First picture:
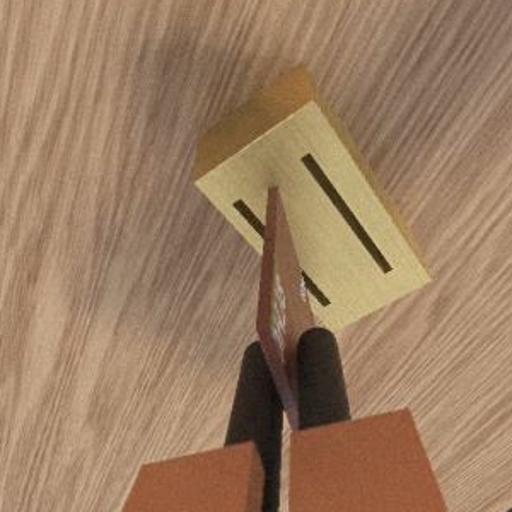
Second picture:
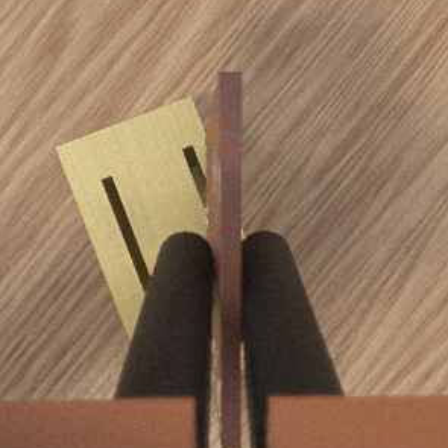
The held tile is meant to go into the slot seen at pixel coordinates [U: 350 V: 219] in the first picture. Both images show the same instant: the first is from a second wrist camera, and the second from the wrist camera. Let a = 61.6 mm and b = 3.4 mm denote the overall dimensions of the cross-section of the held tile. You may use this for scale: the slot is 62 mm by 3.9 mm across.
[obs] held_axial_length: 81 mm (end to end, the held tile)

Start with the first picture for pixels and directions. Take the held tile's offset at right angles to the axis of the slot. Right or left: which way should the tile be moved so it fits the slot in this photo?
right

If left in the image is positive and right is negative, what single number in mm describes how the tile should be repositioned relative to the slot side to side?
-23.8 mm

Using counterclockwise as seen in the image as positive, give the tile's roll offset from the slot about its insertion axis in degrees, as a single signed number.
-20

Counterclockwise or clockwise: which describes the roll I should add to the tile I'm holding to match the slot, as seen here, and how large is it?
Counterclockwise, 20°.

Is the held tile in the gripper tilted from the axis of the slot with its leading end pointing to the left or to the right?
right

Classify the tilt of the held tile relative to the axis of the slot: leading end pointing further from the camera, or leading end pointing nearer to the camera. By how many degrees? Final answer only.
8° further

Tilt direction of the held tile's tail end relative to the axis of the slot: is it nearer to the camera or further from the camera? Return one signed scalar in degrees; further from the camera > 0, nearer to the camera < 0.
-8

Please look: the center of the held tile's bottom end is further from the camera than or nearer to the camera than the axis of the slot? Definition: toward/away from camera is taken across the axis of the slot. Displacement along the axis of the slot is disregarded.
further

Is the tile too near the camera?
No
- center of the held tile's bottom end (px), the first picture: [294, 262]
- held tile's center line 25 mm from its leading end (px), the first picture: [294, 299]
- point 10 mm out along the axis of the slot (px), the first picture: [355, 234]
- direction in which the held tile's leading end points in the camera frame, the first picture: [0.01, -0.57, 0.82]
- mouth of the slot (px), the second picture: [139, 265]
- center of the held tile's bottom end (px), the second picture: [211, 234]
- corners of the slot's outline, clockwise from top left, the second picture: [100, 179], [111, 175], [178, 349], [167, 354]
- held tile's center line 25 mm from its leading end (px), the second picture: [215, 241]
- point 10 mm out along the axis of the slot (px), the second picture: [134, 264]
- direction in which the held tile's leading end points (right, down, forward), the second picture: [-0.07, -0.16, 0.98]
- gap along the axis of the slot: 4.8 mm
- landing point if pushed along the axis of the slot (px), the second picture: [211, 235]
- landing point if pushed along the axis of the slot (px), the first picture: [293, 255]

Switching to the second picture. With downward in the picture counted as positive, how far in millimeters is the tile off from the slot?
-9.7 mm

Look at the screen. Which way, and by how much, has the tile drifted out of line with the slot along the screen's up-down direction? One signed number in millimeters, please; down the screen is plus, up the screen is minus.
-9.7 mm
